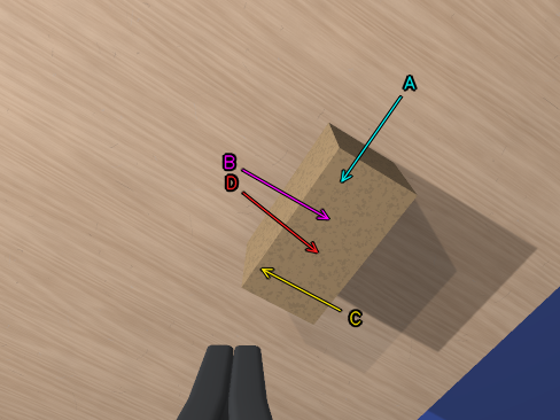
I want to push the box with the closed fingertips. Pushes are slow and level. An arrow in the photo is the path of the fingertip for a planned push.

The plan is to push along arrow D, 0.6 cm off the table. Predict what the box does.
It slides, and turns counterclockwise by about 50° (seen from above).
